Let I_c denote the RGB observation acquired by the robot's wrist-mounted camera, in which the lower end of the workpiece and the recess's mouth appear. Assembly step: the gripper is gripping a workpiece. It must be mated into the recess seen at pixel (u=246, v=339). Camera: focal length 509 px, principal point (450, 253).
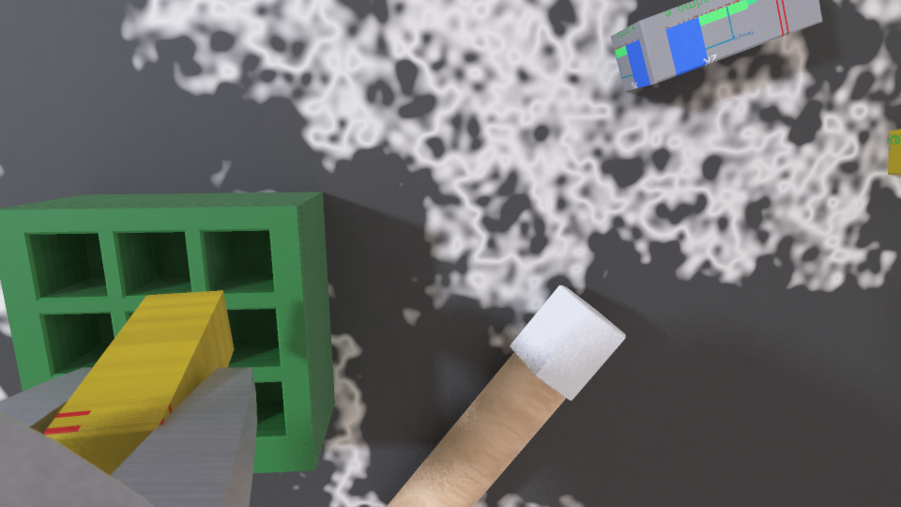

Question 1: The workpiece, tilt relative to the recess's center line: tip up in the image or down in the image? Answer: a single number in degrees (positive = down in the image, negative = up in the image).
-12
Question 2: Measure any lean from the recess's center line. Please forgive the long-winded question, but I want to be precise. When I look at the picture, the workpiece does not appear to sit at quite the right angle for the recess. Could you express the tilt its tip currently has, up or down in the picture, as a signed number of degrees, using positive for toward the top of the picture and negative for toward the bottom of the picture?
+12°
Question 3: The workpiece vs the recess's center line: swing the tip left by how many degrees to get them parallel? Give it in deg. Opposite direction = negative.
-6
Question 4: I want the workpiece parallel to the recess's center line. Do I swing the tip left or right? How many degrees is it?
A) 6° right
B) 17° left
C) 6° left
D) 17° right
A
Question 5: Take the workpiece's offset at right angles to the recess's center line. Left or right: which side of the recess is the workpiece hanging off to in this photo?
left
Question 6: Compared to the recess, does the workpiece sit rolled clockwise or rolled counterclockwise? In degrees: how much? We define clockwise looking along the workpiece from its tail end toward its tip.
0°
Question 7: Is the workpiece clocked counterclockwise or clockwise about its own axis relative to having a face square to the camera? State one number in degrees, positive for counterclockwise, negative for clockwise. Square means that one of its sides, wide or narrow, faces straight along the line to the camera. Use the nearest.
32
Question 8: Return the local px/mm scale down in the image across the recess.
3.6
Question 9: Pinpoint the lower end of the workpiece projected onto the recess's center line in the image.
(215, 375)
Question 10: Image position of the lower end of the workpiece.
(193, 321)
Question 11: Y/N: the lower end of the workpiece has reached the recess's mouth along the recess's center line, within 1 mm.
no
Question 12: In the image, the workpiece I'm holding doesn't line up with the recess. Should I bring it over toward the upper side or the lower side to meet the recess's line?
lower
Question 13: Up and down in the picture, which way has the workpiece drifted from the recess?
Up
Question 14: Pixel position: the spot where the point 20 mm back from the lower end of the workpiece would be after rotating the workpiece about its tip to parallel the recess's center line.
(146, 359)
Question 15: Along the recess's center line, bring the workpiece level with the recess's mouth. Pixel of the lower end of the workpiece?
(227, 293)
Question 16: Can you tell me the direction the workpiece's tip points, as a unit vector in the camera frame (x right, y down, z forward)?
[-0.18, -0.40, 0.90]
